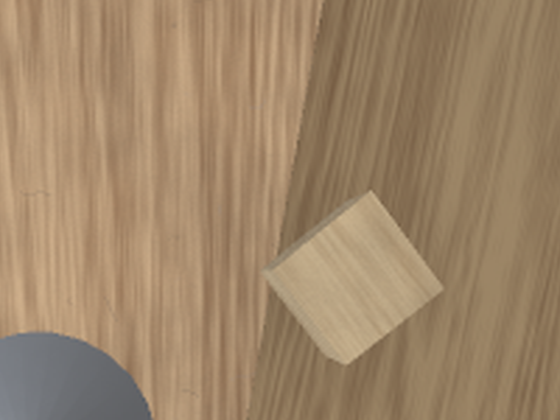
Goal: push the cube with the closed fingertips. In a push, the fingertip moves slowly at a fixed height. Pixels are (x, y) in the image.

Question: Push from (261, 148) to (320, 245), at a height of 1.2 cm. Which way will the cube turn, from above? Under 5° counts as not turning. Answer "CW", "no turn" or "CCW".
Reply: no turn
